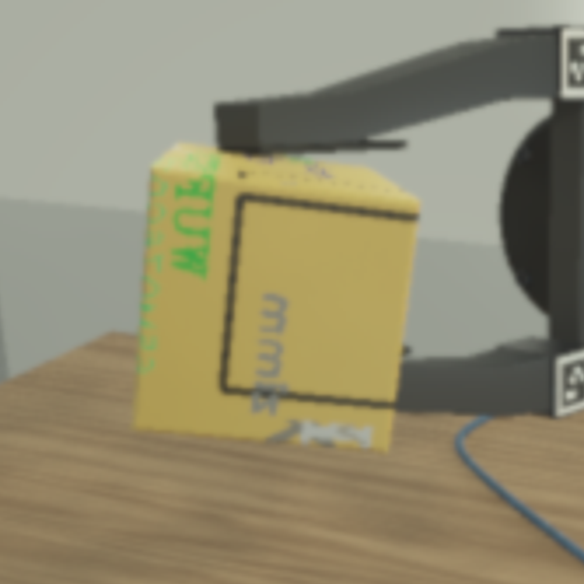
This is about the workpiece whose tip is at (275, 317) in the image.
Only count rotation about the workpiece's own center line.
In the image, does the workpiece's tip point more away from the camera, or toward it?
Toward

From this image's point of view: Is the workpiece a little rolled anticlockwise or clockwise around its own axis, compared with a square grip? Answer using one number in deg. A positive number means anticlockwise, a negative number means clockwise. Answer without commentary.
-9

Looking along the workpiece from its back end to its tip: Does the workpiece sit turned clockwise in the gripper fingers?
No
